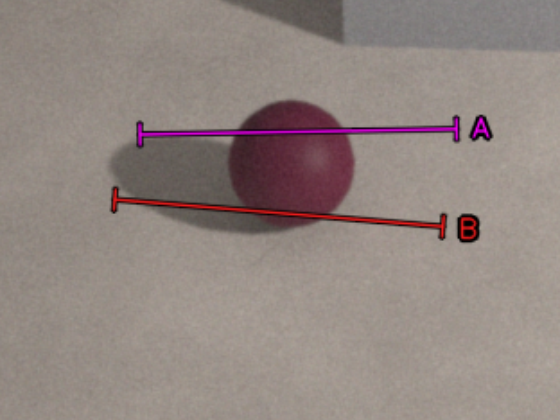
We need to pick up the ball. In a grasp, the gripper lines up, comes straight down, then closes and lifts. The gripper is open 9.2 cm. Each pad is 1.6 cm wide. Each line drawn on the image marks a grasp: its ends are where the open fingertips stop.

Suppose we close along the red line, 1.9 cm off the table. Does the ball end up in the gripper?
No.
